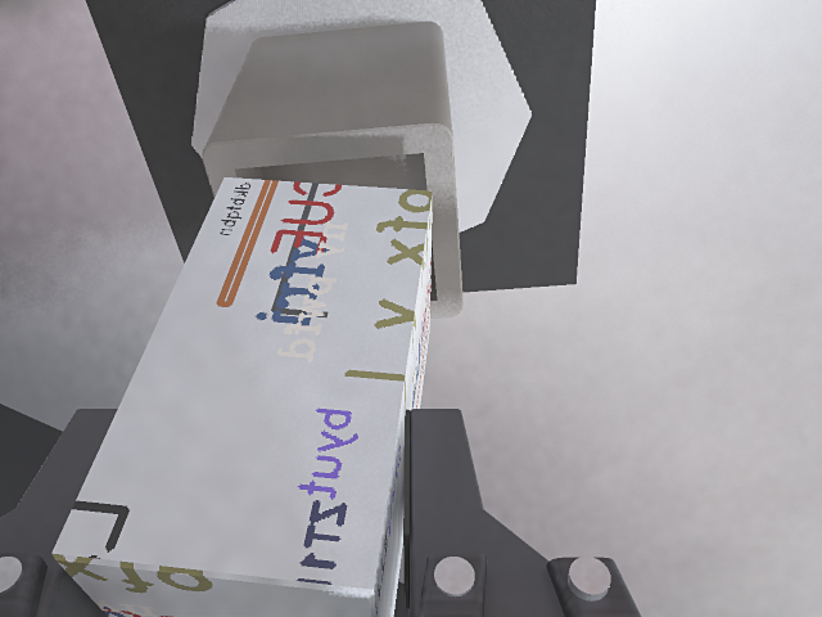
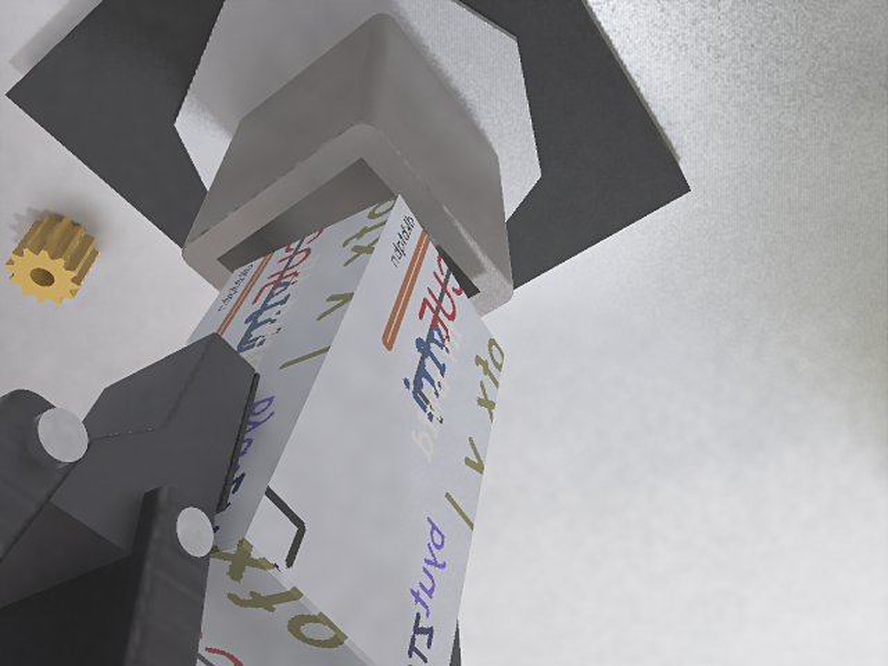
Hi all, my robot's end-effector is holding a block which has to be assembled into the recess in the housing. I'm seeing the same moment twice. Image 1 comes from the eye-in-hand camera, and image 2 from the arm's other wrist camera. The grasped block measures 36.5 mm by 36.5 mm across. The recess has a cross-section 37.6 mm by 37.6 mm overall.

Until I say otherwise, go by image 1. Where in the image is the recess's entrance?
[343, 239]

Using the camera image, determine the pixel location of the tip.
[336, 258]

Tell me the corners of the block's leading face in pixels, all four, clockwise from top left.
[228, 177], [429, 191], [427, 325], [261, 311]

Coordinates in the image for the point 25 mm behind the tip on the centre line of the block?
[309, 360]

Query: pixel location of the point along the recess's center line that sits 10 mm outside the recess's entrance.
[339, 267]

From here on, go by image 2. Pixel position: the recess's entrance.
[350, 275]

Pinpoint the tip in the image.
[371, 310]

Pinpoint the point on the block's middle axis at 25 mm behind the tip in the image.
[332, 404]

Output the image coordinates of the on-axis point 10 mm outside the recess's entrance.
[345, 306]

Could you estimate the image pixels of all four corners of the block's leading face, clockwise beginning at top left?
[239, 269], [399, 195], [501, 351], [348, 402]

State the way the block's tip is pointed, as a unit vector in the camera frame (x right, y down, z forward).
[0.17, -0.62, 0.77]

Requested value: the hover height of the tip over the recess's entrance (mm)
14.8

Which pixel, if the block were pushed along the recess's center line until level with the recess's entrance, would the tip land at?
[376, 263]

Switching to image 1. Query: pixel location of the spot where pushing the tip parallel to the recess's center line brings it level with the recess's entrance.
[342, 215]

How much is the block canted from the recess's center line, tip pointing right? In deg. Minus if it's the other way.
5

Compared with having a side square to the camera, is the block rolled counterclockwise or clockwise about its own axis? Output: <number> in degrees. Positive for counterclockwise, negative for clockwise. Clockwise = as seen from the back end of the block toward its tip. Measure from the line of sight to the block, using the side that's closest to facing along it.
15

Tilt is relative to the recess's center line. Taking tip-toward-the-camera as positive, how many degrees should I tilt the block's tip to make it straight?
-9 degrees

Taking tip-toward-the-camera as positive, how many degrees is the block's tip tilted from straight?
9 degrees

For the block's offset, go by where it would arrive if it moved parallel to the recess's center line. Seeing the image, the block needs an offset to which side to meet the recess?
The right

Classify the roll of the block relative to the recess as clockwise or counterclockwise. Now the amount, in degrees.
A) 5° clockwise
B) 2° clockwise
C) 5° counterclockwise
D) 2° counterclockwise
A

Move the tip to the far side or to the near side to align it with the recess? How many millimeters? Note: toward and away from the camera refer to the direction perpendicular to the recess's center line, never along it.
6.0 mm to the far side

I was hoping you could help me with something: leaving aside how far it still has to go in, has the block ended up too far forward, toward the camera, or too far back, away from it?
forward

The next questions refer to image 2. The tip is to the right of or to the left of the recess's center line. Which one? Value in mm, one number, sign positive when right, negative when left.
4.7

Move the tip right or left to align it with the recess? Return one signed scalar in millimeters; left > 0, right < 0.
4.7
